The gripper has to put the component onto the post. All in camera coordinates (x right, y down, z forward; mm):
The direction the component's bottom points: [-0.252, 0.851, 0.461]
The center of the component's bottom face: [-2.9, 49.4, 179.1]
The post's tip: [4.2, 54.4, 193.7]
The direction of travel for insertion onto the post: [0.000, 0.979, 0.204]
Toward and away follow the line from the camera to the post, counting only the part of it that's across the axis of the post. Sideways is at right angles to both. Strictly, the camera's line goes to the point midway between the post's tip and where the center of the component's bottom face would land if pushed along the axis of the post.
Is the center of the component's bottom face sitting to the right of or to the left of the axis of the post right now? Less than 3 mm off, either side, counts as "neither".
Left

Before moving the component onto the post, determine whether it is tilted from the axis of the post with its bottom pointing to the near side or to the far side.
Far side

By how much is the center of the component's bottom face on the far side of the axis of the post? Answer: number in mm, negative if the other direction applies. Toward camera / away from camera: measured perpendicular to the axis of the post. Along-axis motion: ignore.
-13

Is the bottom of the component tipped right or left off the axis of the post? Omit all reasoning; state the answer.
Left
